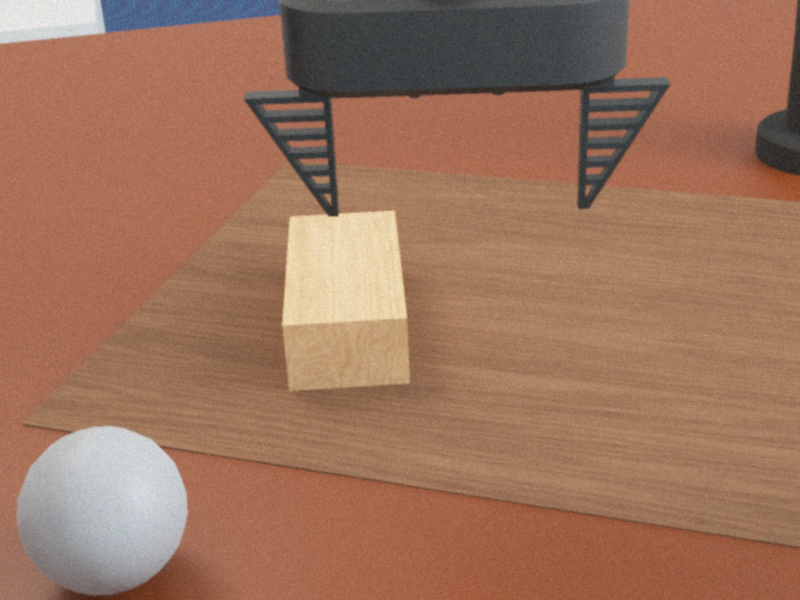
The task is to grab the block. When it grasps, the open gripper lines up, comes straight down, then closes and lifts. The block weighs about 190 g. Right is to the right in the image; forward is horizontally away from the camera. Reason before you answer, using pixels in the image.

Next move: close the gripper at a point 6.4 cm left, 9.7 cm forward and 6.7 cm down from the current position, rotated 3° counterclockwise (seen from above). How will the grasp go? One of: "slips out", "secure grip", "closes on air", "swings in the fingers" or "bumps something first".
Open fingertips: [238, 258] and [434, 248]
Their height above the table: 4.4 cm
Way in: clear.
Between the pads: nothing. They close 0.5 cm short of it.
Answer: closes on air
